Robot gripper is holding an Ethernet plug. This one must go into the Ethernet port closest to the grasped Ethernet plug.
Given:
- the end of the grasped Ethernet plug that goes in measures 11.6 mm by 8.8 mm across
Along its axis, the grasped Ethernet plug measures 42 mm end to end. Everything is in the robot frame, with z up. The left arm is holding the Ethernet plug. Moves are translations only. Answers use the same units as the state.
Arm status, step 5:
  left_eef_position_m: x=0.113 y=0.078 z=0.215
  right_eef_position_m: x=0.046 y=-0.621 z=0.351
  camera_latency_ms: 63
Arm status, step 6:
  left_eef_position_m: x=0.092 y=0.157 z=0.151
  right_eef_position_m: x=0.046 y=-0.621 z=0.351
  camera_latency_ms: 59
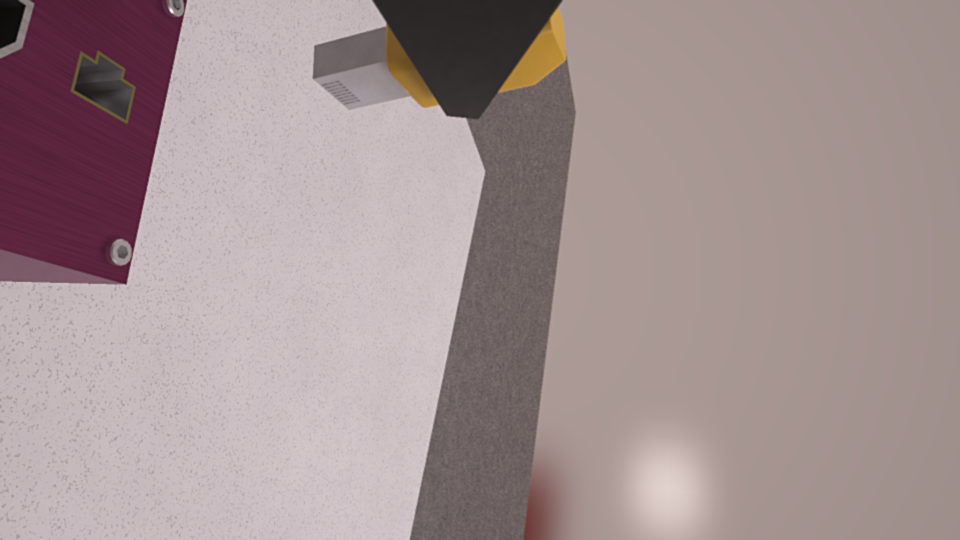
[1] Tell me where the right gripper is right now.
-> x=0.046 y=-0.621 z=0.351

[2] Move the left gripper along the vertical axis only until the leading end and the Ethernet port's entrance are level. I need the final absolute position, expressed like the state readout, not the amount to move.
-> x=0.092 y=0.157 z=0.104

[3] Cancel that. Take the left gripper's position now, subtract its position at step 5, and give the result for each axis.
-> x=-0.021 y=0.079 z=-0.064

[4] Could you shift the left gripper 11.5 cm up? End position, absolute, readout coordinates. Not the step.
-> x=0.092 y=0.157 z=0.266
